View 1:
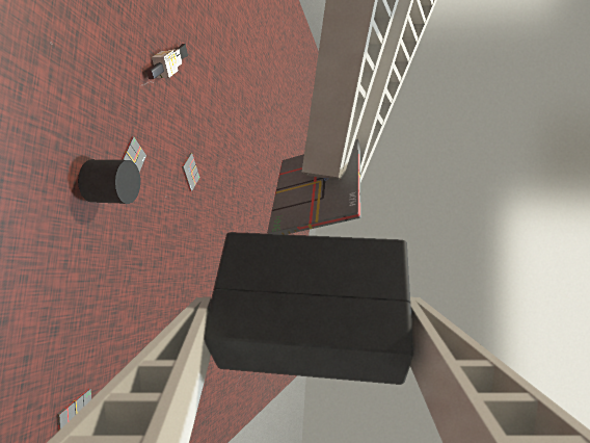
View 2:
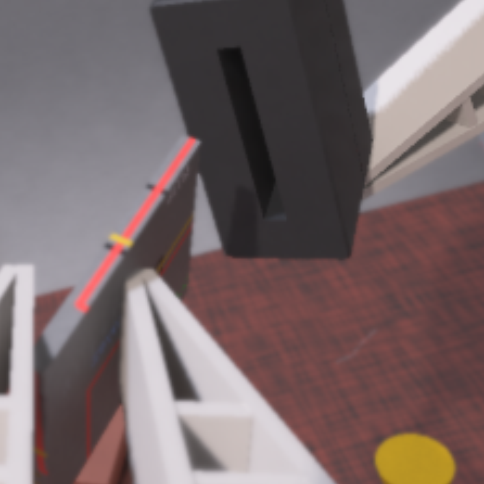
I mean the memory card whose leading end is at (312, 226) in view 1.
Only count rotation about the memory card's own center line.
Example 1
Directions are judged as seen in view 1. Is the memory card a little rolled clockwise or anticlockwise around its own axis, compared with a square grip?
Clockwise

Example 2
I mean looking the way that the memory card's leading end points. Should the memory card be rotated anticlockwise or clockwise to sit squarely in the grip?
Clockwise
